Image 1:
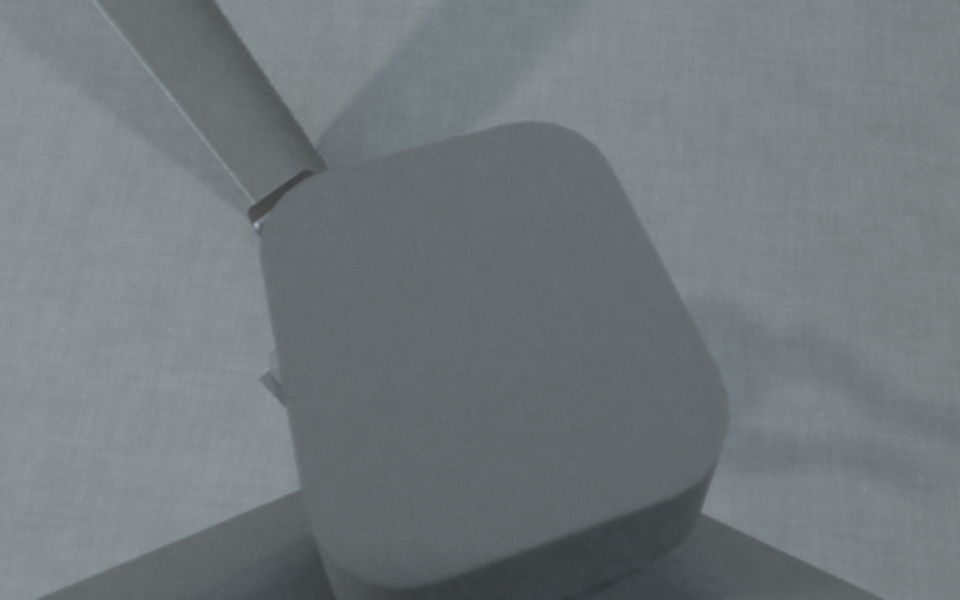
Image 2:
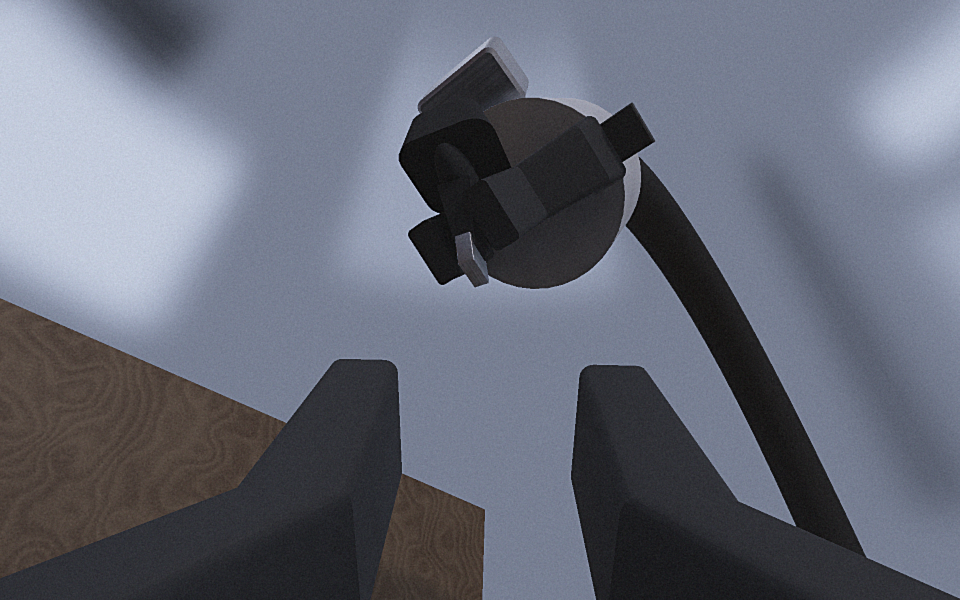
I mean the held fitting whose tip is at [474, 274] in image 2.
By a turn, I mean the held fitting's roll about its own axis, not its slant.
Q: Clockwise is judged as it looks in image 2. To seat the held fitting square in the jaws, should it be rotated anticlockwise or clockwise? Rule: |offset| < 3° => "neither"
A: anticlockwise
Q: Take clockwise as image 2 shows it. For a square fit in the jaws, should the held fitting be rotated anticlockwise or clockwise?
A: anticlockwise
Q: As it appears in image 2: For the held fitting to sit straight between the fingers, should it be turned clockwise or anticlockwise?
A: anticlockwise
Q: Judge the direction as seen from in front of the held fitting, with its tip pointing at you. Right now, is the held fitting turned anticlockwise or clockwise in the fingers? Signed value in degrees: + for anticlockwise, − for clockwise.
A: -20
